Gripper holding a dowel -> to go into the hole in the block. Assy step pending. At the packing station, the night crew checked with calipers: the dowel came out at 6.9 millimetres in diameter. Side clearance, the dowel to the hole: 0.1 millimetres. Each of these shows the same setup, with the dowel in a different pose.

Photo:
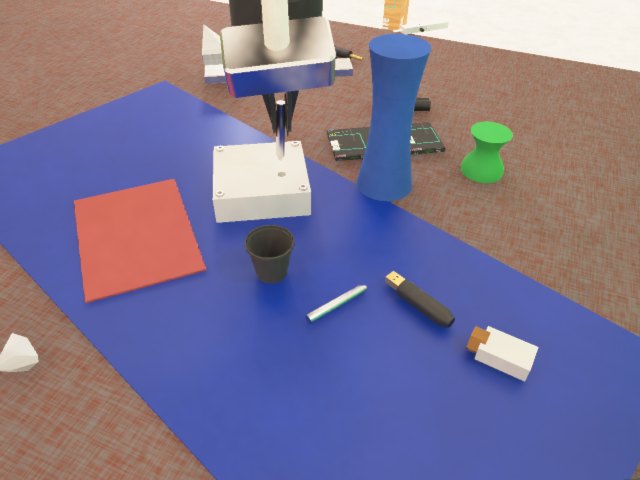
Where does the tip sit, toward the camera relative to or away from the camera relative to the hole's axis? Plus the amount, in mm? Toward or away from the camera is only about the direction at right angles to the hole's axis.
Away, 3.5 mm
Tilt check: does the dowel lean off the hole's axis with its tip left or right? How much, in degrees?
Left, 3 deg
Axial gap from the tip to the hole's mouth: 12.2 mm

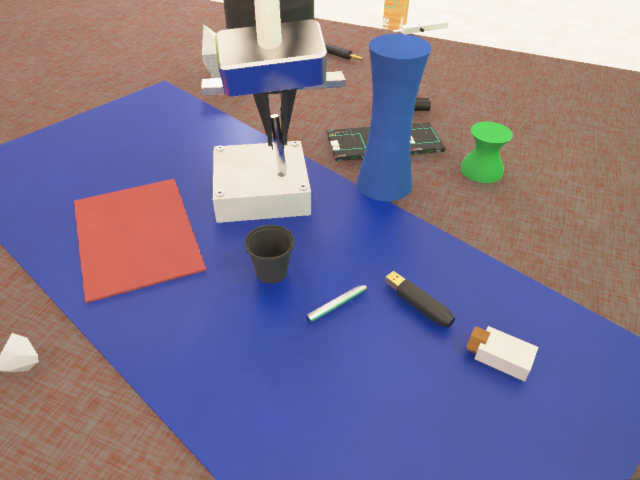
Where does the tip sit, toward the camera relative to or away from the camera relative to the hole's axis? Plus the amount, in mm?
Away, 0.1 mm
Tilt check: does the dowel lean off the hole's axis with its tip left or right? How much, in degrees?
Right, 6 deg
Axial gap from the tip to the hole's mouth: 0.6 mm

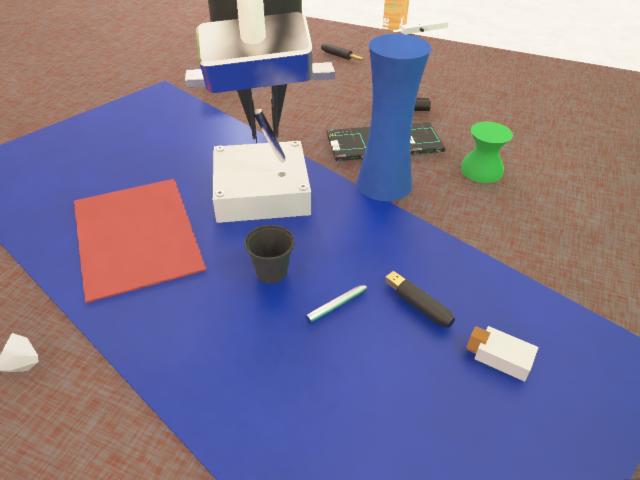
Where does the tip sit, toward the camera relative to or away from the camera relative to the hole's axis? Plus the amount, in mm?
Away, 1.0 mm
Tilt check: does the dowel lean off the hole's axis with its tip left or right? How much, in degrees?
Right, 21 deg
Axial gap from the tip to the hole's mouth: 11.9 mm

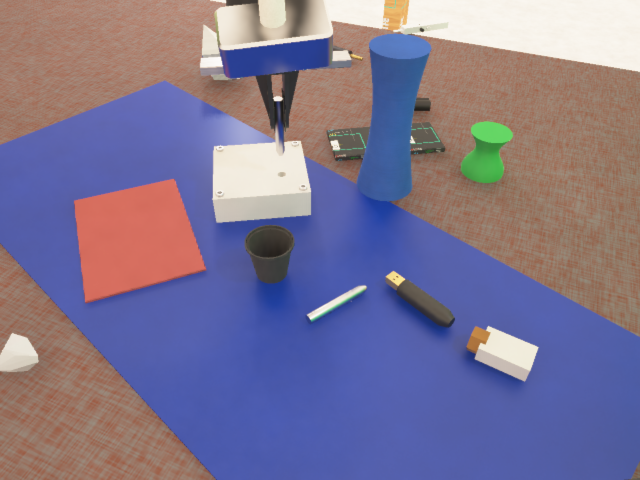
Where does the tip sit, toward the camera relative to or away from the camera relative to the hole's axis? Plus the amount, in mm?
0.0 mm
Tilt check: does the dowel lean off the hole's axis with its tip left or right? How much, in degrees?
0 deg
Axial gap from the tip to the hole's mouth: 18.6 mm

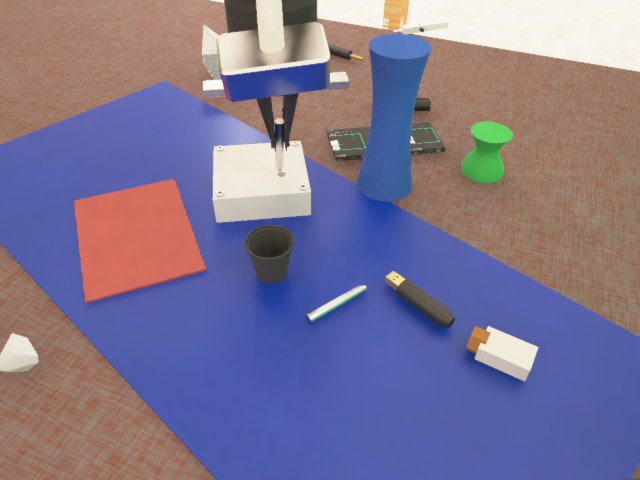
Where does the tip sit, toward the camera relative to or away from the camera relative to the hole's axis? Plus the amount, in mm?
Away, 2.3 mm
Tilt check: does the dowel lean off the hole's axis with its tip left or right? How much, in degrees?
Left, 2 deg
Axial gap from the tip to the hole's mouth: 2.9 mm

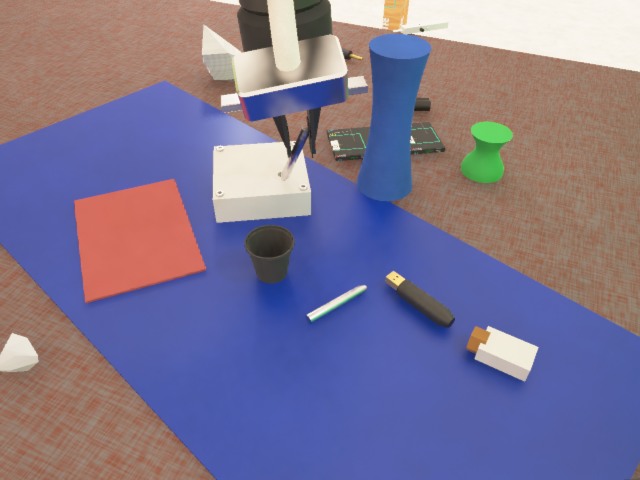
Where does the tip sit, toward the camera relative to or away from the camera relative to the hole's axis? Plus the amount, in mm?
Toward, 8.6 mm
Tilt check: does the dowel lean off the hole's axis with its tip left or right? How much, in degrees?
Left, 23 deg
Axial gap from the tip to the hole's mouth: 0.9 mm

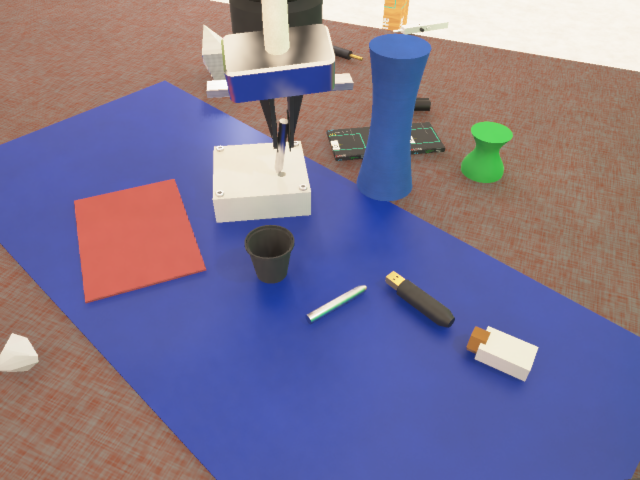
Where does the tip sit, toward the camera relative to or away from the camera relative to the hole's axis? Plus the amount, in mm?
Toward, 0.2 mm
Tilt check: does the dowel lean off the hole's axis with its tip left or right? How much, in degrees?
Left, 8 deg
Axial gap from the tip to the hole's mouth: 2.7 mm

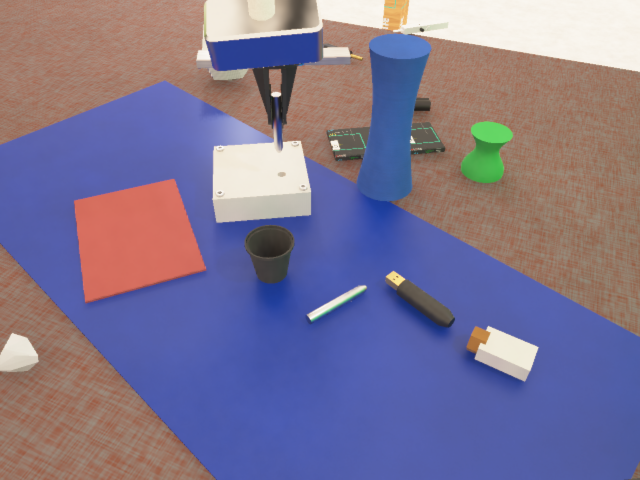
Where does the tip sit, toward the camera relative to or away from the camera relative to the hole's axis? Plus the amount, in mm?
Toward, 2.9 mm
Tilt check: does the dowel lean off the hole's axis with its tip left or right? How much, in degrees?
0 deg
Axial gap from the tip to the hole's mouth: 23.6 mm
